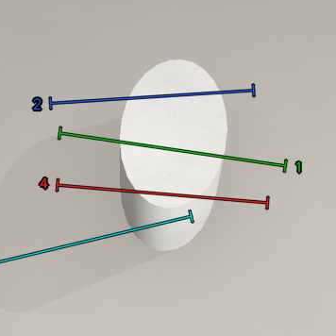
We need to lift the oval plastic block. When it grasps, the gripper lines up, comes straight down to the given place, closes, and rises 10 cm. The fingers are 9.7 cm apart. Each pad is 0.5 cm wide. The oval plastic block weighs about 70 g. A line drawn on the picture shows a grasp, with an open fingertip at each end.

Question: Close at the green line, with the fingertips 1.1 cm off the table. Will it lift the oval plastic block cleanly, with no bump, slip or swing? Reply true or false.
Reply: true
